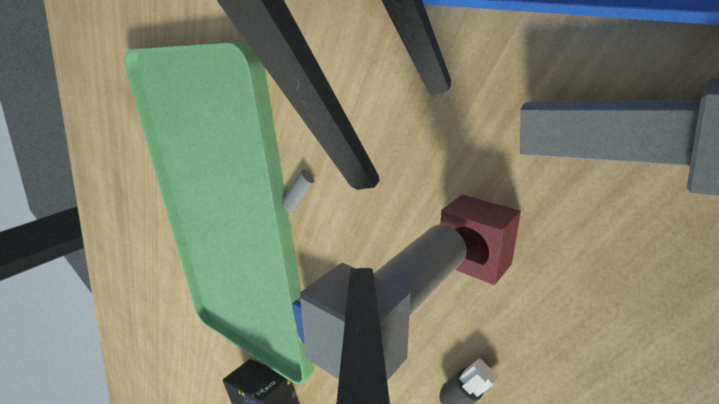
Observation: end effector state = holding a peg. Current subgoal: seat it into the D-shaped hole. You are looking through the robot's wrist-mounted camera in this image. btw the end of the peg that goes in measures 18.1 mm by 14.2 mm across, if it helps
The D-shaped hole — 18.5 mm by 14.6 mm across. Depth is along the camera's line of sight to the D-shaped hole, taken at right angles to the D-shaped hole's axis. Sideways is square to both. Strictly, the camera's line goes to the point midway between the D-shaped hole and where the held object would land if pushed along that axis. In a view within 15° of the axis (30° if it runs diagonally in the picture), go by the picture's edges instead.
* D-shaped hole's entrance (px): (467, 247)
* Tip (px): (444, 245)
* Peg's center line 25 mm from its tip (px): (411, 276)
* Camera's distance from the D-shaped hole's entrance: 17.6 cm
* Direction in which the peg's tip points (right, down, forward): [0.61, -0.35, 0.71]
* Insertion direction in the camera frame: [0.62, -0.35, 0.70]
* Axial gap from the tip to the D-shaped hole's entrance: 8.1 mm
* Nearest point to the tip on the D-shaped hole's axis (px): (457, 256)
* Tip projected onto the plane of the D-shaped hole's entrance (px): (454, 237)

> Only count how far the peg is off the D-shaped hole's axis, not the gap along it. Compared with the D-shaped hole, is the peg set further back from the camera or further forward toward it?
Further back

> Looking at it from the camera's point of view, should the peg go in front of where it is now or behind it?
front

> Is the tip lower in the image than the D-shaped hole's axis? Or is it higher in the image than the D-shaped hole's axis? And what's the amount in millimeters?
6.4 mm higher

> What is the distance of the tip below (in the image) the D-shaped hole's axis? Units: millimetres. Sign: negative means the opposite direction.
-6.4

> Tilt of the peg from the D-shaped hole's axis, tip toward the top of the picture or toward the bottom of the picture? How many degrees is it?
1° up

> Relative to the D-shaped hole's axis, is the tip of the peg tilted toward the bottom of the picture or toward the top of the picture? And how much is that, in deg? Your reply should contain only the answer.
1° up
